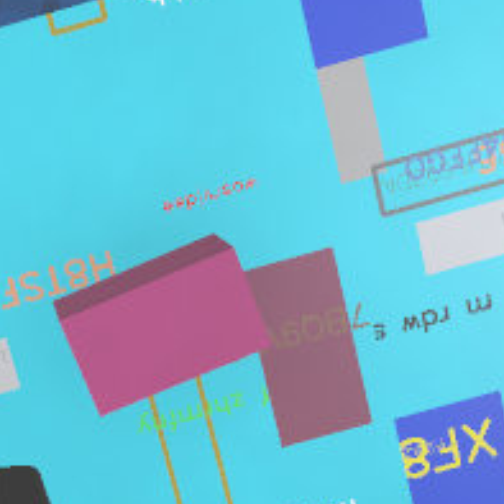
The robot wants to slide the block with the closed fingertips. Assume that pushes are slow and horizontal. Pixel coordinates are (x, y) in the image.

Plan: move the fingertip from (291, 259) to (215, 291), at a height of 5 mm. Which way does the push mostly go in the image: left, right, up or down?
left

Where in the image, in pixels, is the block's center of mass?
(158, 322)

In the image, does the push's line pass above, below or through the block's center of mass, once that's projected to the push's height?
Through it

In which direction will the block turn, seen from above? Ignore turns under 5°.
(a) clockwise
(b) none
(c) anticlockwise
b
